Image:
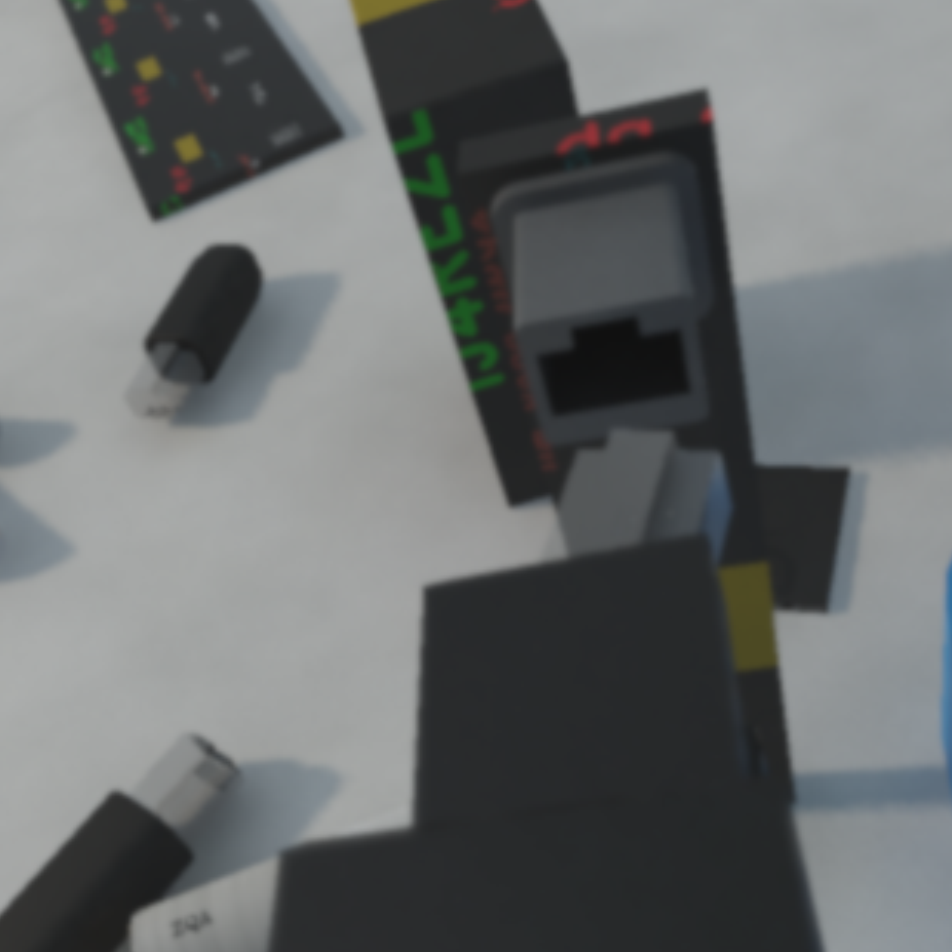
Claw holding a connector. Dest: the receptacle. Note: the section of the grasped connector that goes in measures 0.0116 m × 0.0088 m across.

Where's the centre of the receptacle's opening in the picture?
[614, 374]
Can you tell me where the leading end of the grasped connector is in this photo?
[655, 476]
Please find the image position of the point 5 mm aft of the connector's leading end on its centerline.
[641, 522]
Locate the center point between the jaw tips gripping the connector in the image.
[609, 671]
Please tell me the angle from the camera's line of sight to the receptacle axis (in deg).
41 deg
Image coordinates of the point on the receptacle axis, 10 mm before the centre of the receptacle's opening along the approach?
[621, 455]
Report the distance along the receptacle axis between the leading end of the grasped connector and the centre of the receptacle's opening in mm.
11 mm
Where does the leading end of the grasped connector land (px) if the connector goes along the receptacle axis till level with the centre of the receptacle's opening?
[646, 386]
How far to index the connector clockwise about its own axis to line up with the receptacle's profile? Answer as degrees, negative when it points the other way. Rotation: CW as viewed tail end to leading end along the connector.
3
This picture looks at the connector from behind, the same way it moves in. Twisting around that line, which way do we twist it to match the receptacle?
Clockwise.
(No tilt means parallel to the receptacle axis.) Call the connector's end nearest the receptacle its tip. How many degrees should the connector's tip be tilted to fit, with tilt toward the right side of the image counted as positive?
-17°
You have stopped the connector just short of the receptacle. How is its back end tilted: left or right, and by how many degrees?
Left, 17°
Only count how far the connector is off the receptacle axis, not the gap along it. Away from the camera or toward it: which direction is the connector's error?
Away from the camera.
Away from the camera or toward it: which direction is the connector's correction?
Toward the camera.
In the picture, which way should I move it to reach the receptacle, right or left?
left
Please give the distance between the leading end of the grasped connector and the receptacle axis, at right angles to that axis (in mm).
3 mm
